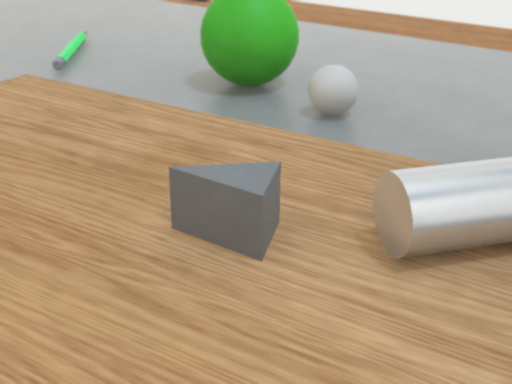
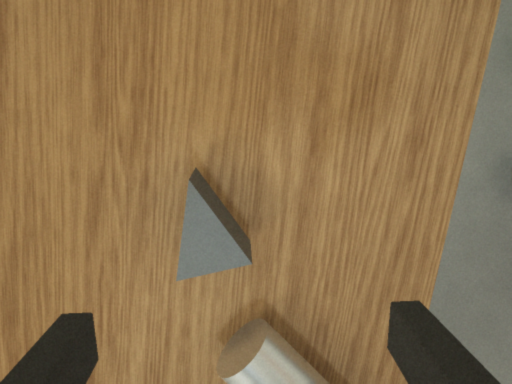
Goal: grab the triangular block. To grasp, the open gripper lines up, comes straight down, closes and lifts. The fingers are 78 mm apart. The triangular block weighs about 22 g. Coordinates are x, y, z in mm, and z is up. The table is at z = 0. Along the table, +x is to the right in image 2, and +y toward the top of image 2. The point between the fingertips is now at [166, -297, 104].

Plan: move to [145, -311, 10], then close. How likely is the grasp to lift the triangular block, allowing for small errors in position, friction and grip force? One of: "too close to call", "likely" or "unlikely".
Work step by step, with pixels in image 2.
Open fingertips: [123, 250] and [278, 245]
Their height above the table: 10 mm
Way in: clear.
The fingers overlap it by 20 mm from their tips.
Width at the pads: 35 mm
Once gripped, the pads press on it head-on.
Weight: about 22 g
Center of mass: [208, 231], 12 mm horizontally from the middle of where it's gripped
The pads can hold that.
Answer: likely

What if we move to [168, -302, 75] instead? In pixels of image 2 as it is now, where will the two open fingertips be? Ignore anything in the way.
[133, 297] and [361, 289]

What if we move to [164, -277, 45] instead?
[138, 202] and [333, 197]
